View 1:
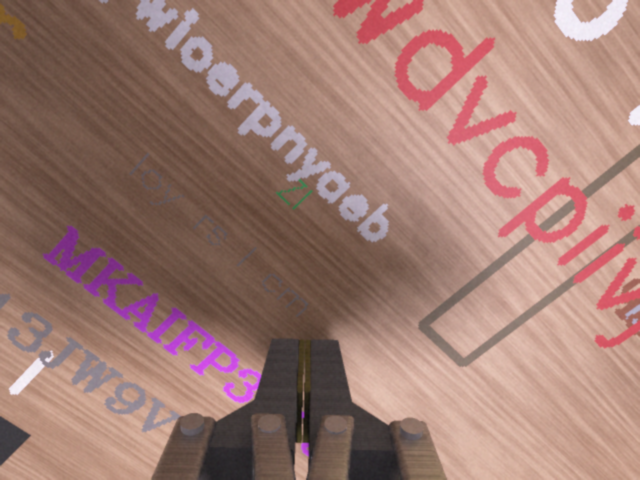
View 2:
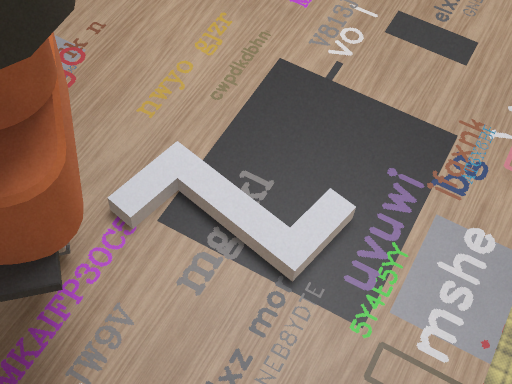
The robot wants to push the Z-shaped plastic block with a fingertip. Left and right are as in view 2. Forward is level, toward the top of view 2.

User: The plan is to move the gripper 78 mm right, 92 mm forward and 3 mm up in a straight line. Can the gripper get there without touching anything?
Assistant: No.
